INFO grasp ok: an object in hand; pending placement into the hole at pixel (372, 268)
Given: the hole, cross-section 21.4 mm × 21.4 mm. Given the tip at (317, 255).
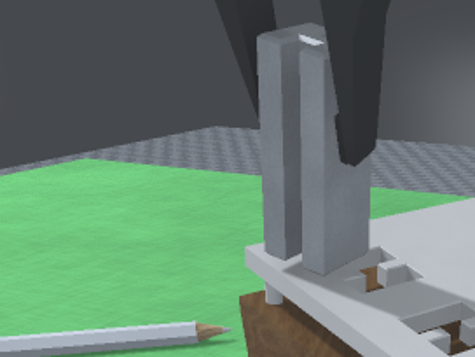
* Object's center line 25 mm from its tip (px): (317, 170)
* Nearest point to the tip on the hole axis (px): (372, 259)
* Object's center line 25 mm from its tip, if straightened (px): (317, 170)
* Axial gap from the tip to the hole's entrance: 3.1 mm
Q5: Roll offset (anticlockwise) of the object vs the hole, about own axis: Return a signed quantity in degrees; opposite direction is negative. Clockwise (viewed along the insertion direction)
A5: 19
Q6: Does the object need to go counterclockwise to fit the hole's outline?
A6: No
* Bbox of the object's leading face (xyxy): [271, 237, 362, 273]
